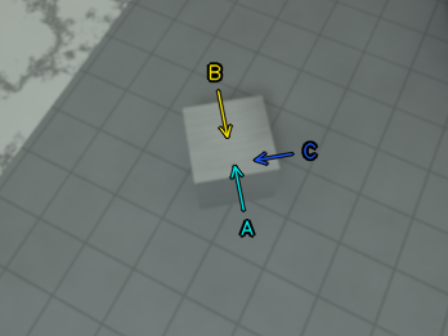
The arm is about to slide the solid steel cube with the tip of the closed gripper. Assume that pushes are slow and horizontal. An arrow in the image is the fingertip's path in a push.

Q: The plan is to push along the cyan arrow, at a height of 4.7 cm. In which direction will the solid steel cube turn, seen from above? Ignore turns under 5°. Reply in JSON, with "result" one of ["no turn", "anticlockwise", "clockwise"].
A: {"result": "no turn"}
